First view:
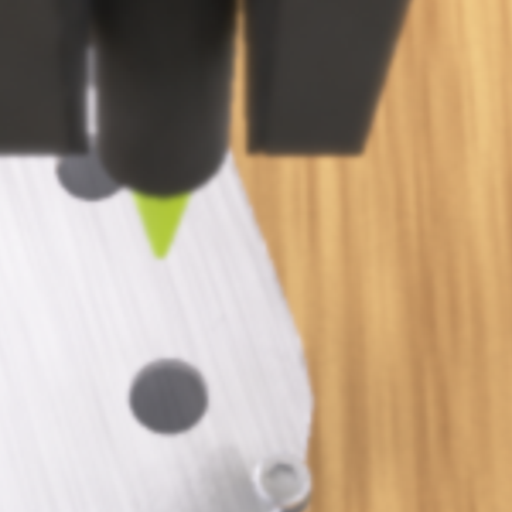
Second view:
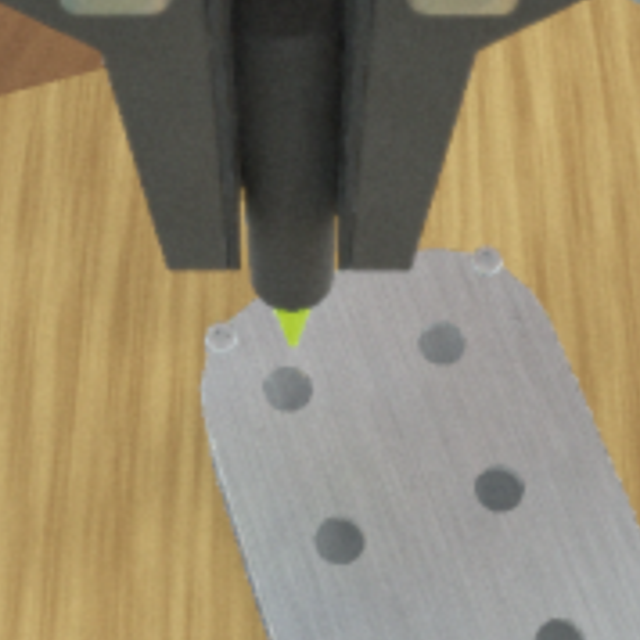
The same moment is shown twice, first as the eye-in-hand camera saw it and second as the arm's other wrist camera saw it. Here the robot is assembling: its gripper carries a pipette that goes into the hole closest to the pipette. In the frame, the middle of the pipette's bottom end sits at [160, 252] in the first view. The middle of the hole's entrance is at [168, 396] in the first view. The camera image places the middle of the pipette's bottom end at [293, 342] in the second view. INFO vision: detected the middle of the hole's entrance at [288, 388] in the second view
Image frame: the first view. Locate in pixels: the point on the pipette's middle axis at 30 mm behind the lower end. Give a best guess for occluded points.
[164, 40]
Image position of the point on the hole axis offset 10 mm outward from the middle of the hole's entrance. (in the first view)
[169, 349]
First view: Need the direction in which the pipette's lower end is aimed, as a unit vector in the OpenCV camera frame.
[-0.01, 0.52, 0.85]
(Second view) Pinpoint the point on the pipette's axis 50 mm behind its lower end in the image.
[288, 94]
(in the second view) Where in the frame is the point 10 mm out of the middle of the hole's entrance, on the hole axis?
[287, 359]
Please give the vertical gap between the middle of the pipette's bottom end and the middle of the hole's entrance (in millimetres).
21.6 mm
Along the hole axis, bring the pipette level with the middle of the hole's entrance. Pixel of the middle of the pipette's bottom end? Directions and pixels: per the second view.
[293, 408]
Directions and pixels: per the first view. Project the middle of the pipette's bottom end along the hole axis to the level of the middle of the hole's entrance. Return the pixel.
[160, 363]
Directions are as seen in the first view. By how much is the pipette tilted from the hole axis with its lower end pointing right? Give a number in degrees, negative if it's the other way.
-0.3
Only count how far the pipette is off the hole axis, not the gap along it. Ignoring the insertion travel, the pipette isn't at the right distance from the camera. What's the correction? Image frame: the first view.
Bring it closer to the camera.
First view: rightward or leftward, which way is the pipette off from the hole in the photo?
leftward
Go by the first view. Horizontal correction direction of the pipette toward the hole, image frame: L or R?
R
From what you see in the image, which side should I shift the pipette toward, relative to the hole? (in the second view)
The left
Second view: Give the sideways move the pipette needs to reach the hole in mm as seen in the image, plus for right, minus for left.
-0.7 mm
